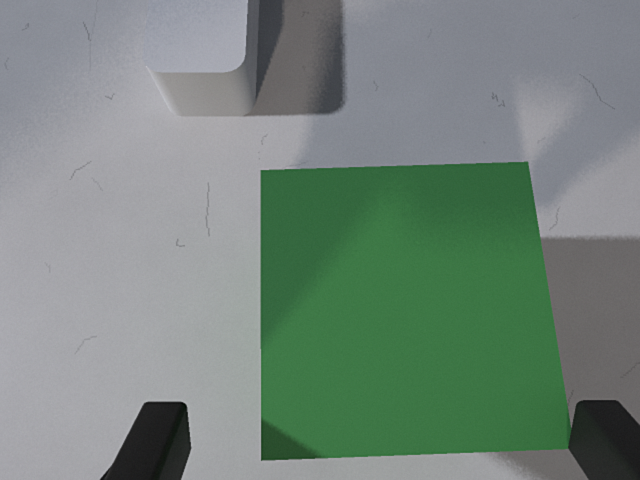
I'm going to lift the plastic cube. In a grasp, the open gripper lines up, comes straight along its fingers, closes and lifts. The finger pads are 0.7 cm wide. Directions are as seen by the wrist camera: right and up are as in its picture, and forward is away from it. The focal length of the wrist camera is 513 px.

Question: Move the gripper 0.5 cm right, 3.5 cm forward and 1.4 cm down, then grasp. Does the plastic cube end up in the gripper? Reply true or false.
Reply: true

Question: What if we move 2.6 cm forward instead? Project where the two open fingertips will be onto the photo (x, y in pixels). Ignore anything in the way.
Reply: (220, 381) and (511, 380)

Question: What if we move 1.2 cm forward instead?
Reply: (205, 403) and (540, 402)

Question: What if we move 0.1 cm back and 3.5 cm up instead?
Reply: (188, 212) and (573, 211)
